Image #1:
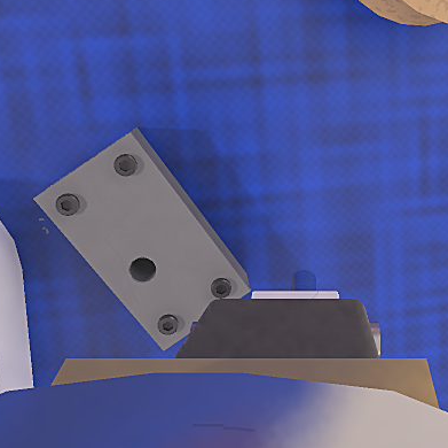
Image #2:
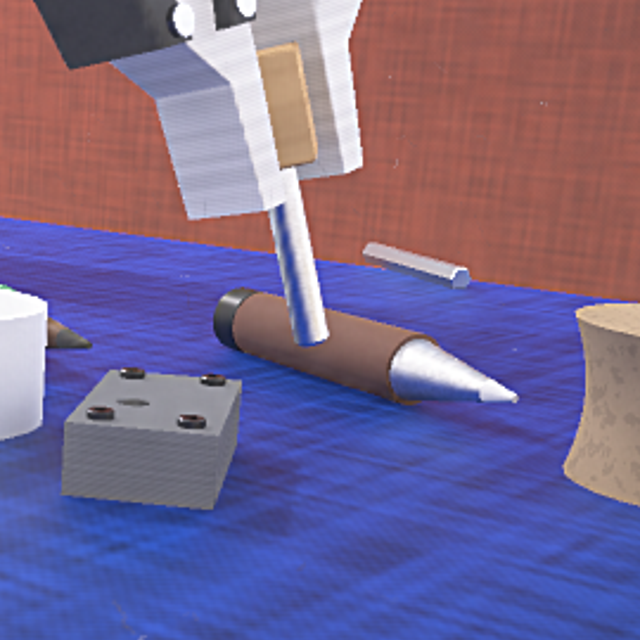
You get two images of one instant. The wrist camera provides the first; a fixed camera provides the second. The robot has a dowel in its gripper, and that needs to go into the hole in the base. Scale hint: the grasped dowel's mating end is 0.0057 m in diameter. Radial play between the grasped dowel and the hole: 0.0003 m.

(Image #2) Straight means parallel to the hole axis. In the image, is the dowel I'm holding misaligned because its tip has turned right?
Yes
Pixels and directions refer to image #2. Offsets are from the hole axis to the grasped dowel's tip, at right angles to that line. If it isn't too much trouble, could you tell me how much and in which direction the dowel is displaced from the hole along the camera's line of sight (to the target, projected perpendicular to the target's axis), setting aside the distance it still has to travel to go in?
22.0 mm toward the camera
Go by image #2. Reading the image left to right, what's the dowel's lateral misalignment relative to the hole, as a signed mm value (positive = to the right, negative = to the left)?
+30.9 mm
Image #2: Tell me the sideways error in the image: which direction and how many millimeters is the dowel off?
Right, 30.9 mm
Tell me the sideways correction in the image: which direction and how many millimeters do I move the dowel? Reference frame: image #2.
Left, 30.9 mm
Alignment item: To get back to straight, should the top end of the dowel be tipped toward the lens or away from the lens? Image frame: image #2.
The top end should be tipped 4° away from the lens.
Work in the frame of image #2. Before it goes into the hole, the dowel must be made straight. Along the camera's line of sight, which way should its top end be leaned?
Away from the camera
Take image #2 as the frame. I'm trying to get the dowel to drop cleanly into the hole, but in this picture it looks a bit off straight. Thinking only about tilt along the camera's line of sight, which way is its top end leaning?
Toward the camera
